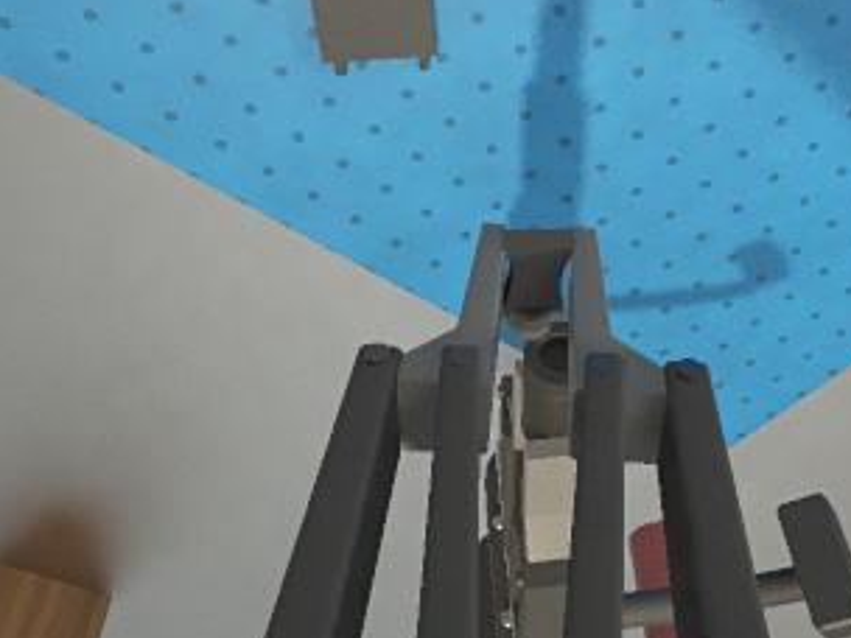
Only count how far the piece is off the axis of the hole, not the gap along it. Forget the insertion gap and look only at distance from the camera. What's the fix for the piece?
Move it away from the camera.
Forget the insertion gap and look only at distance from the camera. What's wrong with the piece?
Too close to the camera.
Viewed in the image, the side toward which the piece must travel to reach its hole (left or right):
Right
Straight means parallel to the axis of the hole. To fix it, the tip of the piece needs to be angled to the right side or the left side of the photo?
It needs to be angled to the right side.
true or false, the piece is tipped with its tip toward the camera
true
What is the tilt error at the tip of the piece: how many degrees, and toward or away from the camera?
7.0° toward the camera
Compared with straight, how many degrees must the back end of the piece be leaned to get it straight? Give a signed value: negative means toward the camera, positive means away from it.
-7.0°
